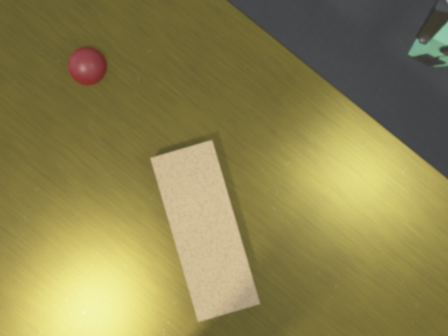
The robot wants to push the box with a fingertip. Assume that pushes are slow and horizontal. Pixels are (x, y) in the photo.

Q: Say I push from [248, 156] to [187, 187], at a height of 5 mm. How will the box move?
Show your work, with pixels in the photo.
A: In the photo, it goes mostly left.
The center of mass is at [205, 228].
The push's line passes above the center of mass.
Pushing left, above the center of mass, turns it counterclockwise.
Answer: It slides, and turns counterclockwise by about 30° (seen from above).
